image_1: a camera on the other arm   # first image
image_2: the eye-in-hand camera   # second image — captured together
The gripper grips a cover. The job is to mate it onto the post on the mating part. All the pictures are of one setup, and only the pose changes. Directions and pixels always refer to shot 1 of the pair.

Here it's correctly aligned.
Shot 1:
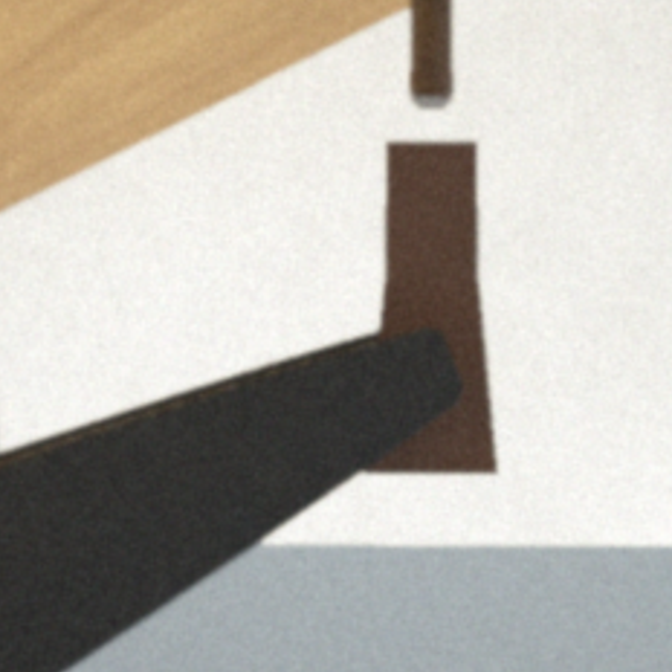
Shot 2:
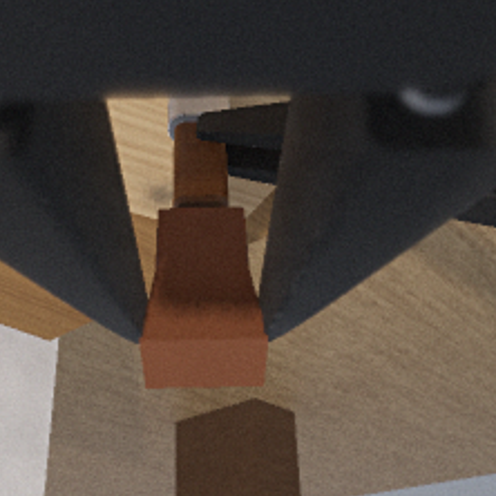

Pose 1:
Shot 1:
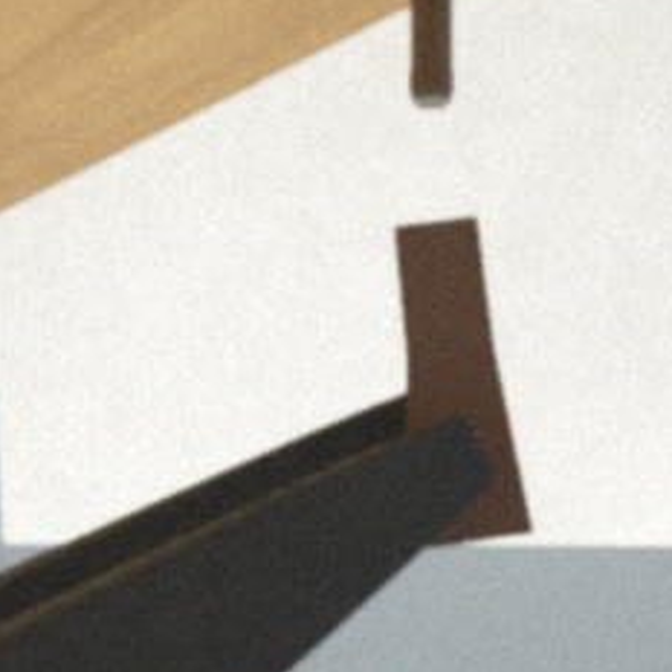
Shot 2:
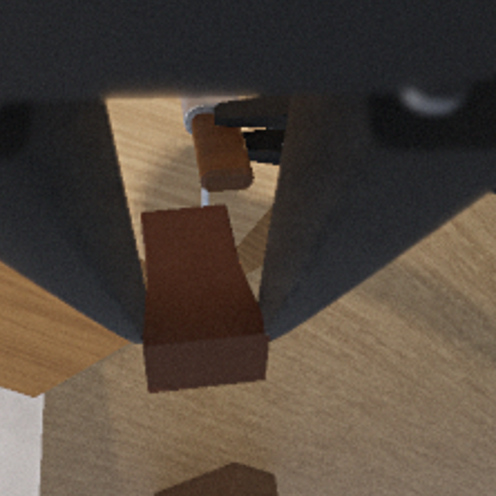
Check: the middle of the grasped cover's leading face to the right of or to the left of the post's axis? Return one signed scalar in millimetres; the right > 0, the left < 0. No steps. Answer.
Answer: 0.7
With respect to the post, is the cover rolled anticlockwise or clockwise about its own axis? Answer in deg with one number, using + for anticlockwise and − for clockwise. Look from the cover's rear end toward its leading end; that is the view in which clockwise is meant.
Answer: 0
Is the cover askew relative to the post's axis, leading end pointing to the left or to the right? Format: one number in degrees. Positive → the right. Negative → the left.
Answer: -7
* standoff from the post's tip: 19.9 mm

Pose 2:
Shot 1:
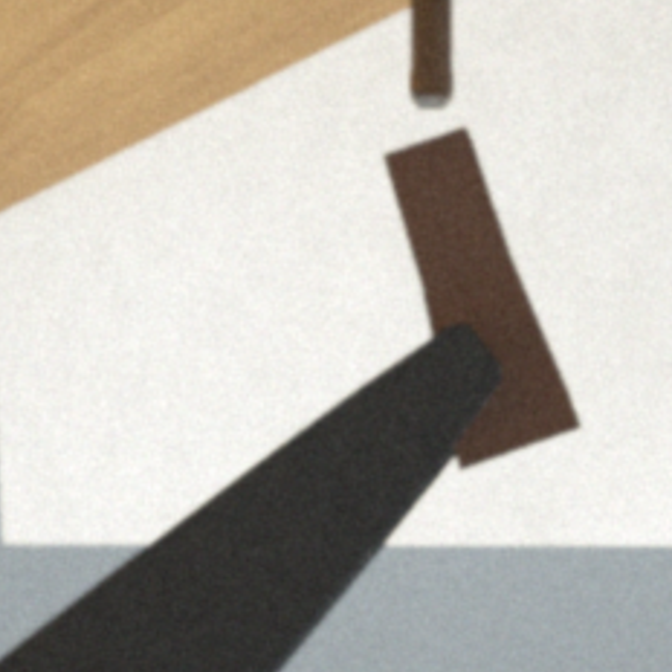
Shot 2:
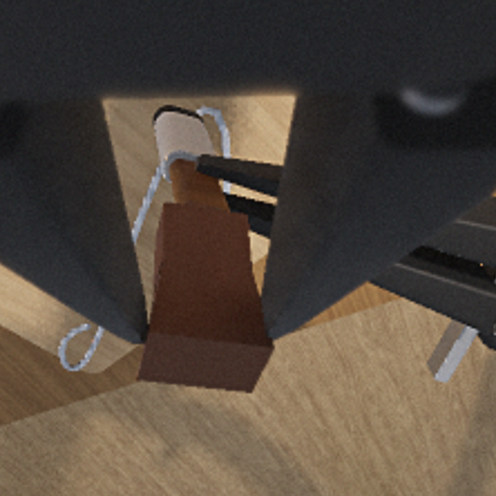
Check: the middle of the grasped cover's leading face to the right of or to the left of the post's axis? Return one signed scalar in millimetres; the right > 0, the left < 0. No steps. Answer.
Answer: -0.2
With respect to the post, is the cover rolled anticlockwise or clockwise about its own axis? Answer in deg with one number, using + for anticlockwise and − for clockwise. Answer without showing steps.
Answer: 6
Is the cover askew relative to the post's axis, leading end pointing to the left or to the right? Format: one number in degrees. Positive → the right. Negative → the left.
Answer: -18
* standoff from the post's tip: 7.1 mm

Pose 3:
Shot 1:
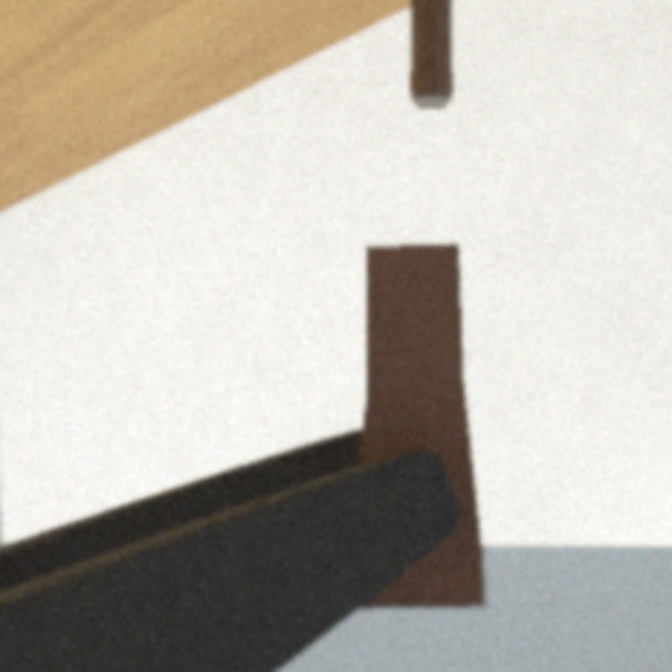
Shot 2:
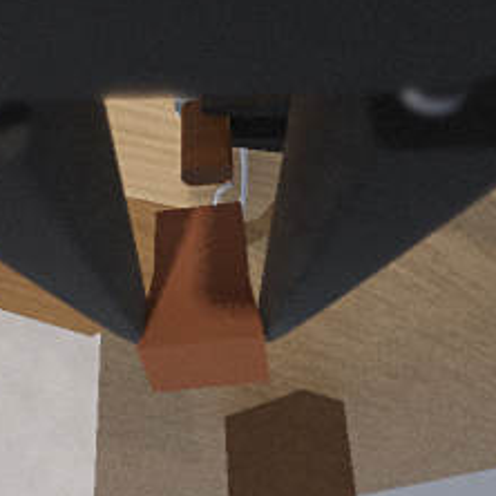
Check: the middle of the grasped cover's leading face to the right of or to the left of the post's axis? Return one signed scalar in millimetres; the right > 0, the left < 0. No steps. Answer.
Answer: -2.6
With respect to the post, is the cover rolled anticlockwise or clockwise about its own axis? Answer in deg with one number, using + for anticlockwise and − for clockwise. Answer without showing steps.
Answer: 2
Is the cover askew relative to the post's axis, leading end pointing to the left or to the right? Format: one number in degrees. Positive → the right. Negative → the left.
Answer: -1
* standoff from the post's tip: 23.7 mm

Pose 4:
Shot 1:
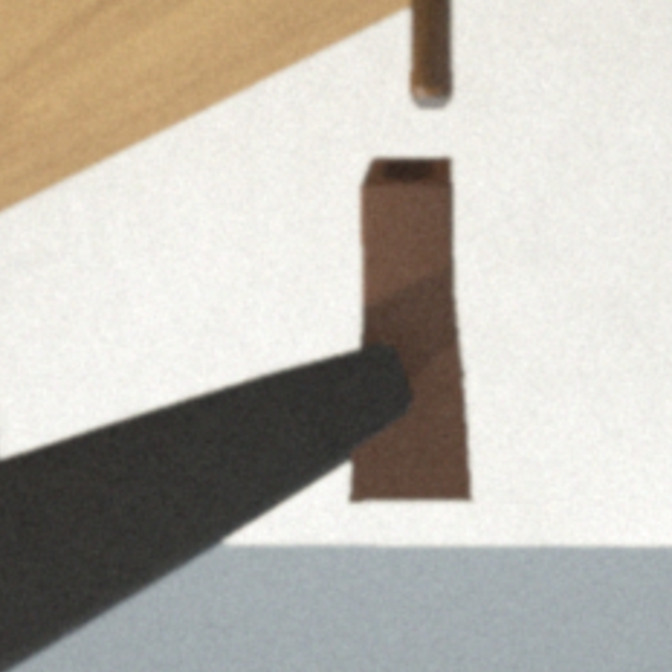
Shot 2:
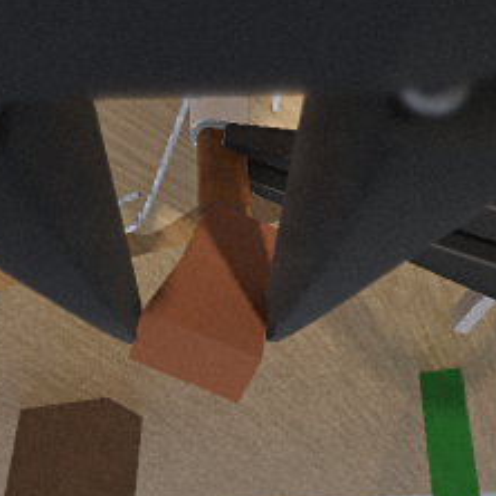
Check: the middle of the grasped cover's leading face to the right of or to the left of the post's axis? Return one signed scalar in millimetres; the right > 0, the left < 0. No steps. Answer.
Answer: -3.8
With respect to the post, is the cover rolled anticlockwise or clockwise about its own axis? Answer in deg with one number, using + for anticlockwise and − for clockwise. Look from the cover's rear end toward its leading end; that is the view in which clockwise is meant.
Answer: 1
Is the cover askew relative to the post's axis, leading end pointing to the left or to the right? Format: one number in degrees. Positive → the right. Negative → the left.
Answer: -1
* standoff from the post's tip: 11.6 mm
